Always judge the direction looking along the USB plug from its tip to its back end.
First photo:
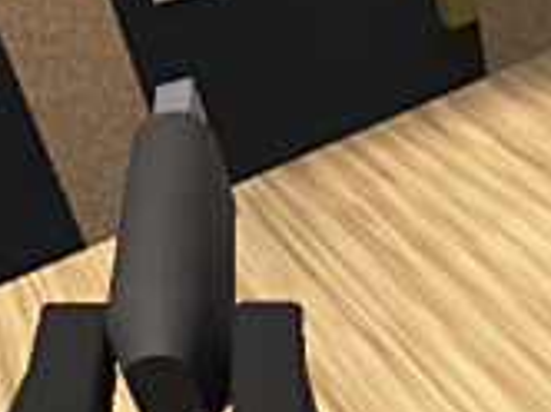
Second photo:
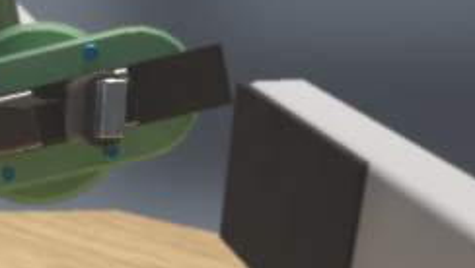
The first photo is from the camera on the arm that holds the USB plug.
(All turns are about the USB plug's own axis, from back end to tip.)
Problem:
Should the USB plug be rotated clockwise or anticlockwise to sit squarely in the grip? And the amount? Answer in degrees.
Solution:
anticlockwise, 16 deg
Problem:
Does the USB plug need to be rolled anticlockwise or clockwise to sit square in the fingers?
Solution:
anticlockwise
